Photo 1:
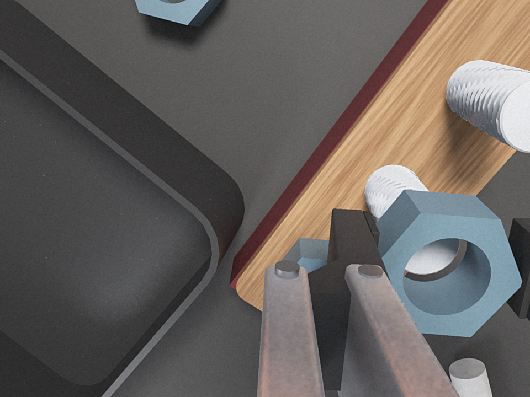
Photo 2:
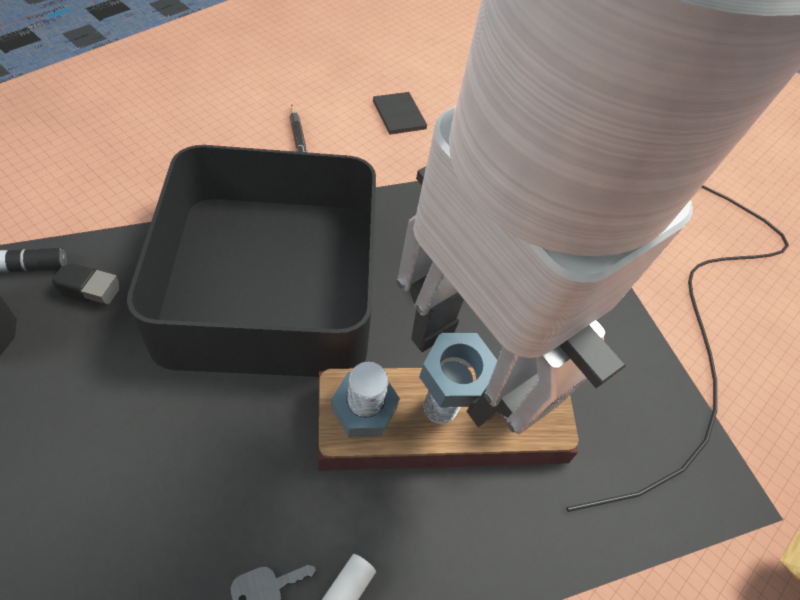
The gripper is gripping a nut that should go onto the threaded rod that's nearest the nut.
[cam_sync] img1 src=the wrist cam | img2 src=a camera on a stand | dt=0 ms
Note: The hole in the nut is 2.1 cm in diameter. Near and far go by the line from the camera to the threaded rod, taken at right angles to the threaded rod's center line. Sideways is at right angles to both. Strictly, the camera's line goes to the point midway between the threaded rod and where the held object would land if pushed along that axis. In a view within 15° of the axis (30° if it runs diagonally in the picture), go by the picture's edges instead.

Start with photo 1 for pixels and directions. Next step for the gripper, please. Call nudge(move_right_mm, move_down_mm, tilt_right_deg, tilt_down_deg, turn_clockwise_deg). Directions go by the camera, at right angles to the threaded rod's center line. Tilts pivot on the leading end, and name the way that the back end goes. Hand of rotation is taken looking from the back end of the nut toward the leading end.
nudge(0.0, 0.0, 0, 0, 0)
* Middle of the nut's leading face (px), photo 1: [427, 247]
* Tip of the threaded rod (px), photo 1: [425, 244]
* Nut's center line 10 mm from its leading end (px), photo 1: [438, 264]
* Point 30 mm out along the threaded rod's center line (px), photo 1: [461, 301]
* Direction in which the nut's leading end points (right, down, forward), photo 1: [0.02, -0.34, 0.94]
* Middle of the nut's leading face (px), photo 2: [455, 376]
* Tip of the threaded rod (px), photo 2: [454, 378]
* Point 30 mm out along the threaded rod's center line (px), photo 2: [466, 354]
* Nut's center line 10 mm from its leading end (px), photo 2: [459, 369]
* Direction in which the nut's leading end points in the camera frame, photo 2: [-0.11, 0.47, 0.88]
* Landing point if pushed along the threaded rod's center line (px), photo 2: [454, 378]
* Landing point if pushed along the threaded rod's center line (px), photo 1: [425, 244]
